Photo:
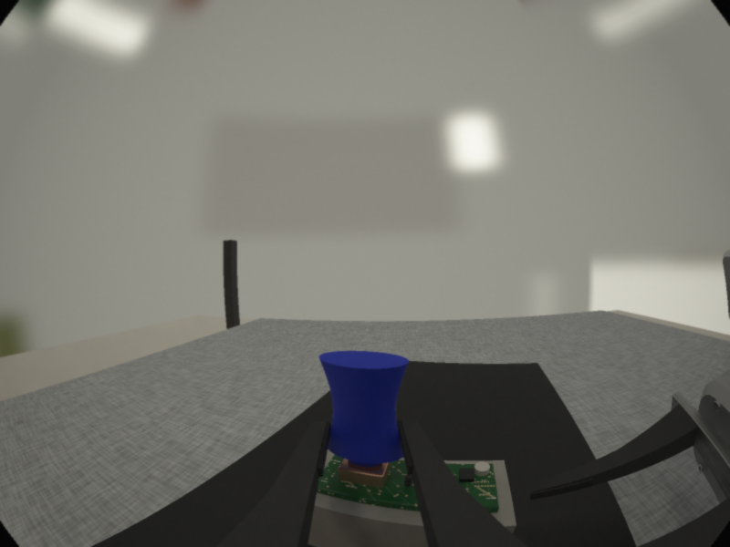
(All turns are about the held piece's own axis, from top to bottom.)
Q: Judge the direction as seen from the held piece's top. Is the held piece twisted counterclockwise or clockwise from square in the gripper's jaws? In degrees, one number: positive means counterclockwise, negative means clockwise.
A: -18
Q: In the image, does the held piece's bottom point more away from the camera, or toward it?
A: Away
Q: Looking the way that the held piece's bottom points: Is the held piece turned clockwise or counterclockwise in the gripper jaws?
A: Clockwise
